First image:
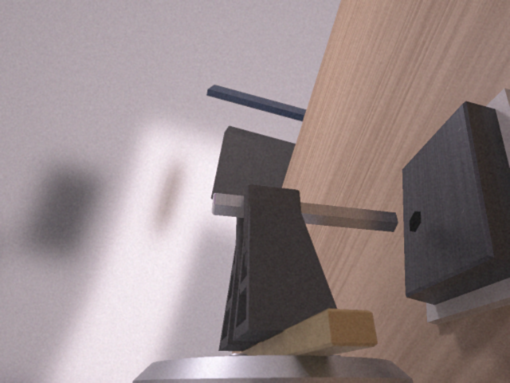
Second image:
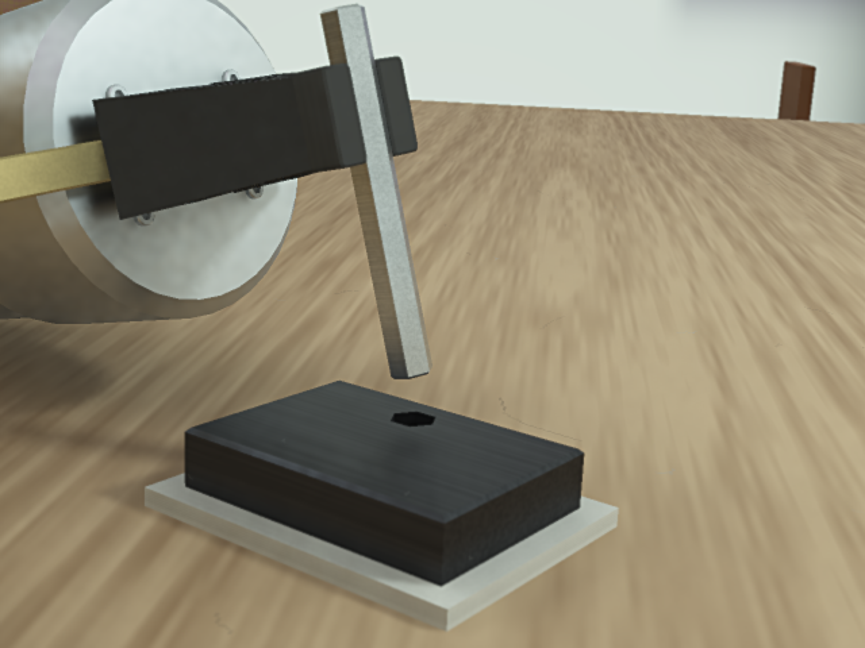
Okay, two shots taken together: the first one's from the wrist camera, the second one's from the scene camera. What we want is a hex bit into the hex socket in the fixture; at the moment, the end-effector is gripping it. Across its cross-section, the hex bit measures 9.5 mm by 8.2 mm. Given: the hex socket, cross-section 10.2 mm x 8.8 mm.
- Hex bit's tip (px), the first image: (392, 221)
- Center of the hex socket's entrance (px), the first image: (415, 221)
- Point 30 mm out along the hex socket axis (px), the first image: (346, 202)
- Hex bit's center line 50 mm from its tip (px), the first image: (278, 210)
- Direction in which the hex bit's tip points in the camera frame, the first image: [0.98, 0.11, 0.19]
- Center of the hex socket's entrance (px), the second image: (413, 419)
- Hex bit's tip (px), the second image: (412, 374)
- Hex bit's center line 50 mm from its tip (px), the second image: (366, 136)
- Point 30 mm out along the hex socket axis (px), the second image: (419, 278)
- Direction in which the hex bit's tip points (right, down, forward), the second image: [0.18, 0.97, 0.18]
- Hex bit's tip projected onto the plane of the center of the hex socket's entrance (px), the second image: (410, 414)
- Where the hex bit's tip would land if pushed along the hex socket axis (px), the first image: (412, 227)
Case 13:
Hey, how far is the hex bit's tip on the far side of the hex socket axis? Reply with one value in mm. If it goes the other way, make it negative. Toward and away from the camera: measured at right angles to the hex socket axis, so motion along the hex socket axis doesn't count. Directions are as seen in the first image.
0
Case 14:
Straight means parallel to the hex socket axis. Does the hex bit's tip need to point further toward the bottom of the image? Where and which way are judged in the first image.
Yes
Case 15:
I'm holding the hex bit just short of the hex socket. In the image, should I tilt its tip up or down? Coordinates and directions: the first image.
Down
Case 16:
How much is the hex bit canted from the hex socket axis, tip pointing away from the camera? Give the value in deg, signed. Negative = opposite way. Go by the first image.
11.0
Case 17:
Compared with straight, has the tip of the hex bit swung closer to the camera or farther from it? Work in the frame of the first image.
farther
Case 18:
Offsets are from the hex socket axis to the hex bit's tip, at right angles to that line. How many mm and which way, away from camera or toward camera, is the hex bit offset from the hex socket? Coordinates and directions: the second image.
3 mm away from the camera.
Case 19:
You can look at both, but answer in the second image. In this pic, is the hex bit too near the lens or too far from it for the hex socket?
Too far
